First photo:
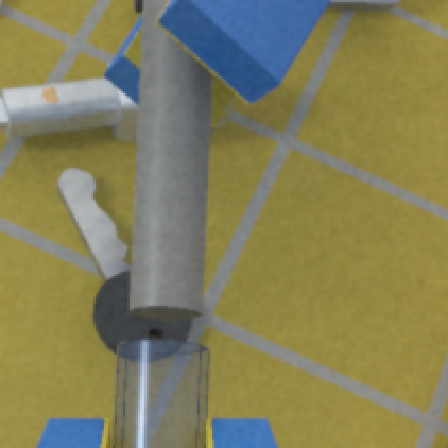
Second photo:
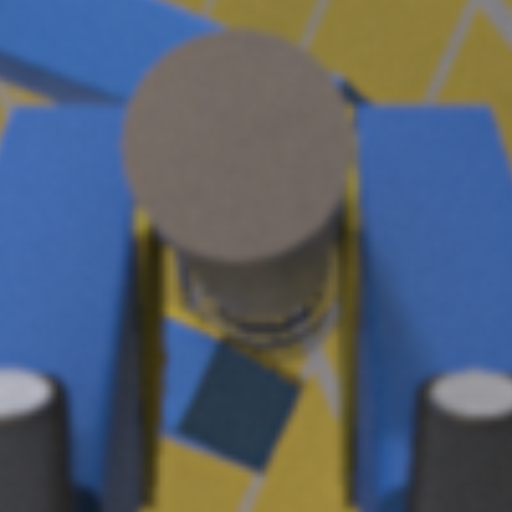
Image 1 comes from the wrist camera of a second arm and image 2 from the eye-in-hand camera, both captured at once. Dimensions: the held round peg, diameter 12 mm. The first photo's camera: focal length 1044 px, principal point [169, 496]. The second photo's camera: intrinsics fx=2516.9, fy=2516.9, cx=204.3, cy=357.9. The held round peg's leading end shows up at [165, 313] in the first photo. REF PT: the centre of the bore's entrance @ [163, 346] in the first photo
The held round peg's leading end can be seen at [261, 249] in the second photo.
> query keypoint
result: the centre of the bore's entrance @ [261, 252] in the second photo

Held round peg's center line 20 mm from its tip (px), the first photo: [171, 191]
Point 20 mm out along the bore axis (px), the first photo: [168, 225]
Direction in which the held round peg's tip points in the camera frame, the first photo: [-0.04, 1.00, -0.02]
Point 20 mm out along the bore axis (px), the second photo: [259, 235]
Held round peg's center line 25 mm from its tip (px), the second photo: [256, 227]
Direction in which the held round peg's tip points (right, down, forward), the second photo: [0.04, 0.02, 1.00]
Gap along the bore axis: 5.5 mm
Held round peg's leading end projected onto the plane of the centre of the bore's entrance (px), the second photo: [261, 253]
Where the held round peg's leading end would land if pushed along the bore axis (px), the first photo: [164, 346]
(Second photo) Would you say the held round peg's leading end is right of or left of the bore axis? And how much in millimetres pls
0.0 mm
